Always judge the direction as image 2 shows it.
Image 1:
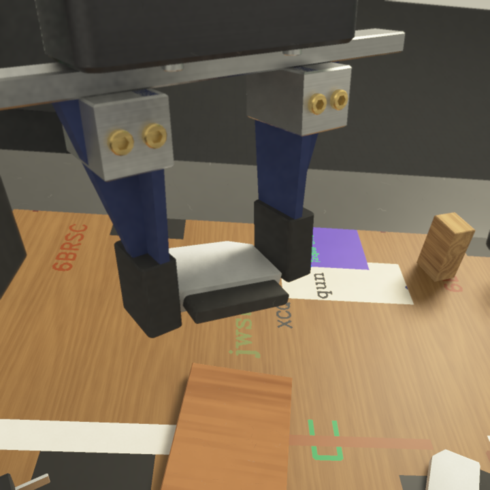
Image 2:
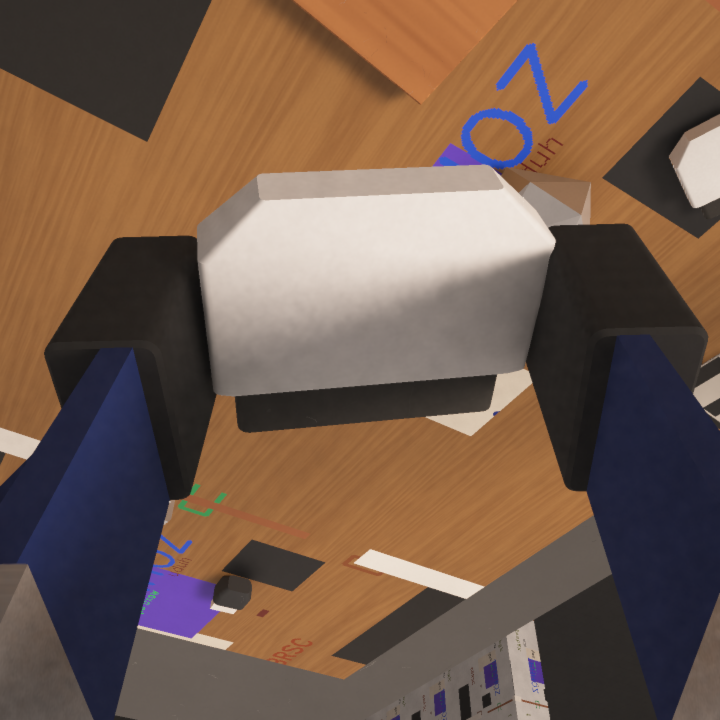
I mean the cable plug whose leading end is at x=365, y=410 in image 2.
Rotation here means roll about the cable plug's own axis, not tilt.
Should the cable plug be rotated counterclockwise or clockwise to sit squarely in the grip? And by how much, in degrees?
Clockwise, 9.3 degrees

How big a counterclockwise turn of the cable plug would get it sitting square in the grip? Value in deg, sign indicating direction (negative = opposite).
-9.3
